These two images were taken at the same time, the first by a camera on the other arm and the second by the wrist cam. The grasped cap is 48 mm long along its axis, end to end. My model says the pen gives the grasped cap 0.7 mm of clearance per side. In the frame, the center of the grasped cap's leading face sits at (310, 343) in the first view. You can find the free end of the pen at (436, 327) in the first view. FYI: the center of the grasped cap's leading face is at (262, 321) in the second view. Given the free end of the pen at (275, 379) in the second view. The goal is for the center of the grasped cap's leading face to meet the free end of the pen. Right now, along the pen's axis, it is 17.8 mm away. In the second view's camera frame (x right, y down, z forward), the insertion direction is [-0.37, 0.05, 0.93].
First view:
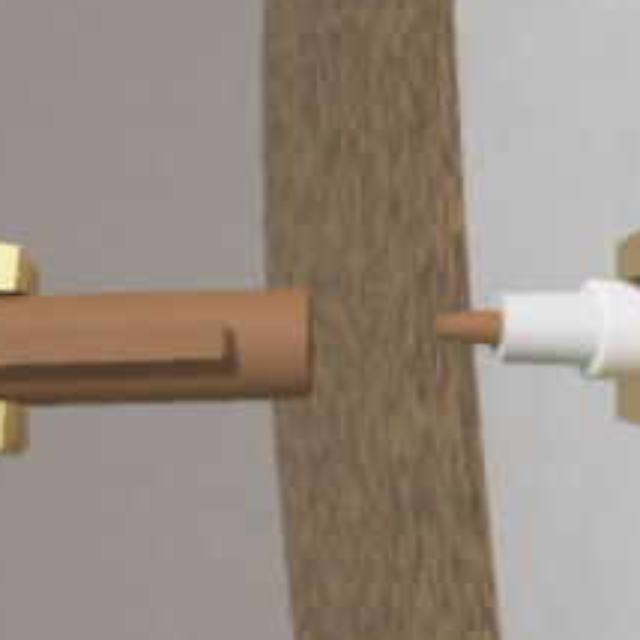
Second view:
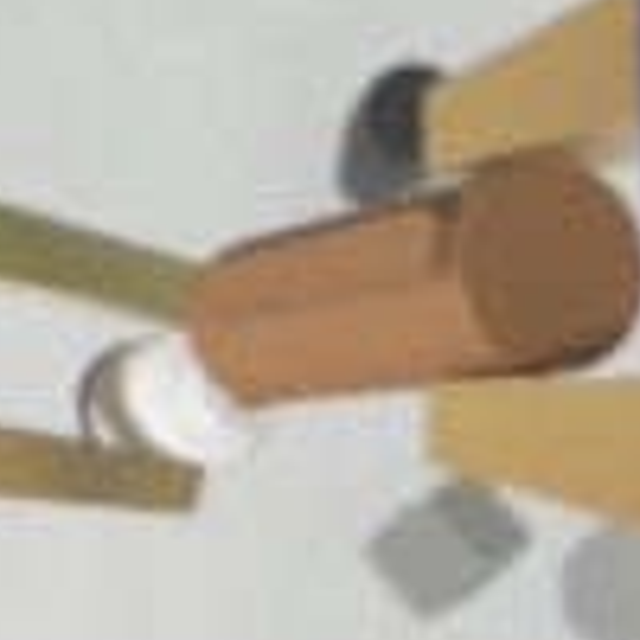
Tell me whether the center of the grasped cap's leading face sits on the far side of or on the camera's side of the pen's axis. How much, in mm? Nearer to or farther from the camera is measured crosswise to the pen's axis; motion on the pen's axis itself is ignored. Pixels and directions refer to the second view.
Camera's side, 5.1 mm

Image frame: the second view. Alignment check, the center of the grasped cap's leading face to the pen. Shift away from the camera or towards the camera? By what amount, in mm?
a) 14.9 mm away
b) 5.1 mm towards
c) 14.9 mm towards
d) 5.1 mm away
d

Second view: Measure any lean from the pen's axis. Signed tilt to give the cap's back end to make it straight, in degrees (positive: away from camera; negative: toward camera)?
-7°

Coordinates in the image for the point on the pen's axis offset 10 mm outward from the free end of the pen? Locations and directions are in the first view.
(363, 325)

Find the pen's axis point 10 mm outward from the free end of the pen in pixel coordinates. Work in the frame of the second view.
(307, 374)

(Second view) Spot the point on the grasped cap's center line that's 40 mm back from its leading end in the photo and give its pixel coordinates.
(493, 278)

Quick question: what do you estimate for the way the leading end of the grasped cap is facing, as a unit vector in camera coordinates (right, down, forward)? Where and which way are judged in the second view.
[-0.48, 0.05, 0.87]

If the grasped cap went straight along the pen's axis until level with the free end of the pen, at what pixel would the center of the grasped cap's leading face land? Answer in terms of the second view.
(210, 335)

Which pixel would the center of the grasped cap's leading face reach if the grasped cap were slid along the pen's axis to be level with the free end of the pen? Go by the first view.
(447, 345)
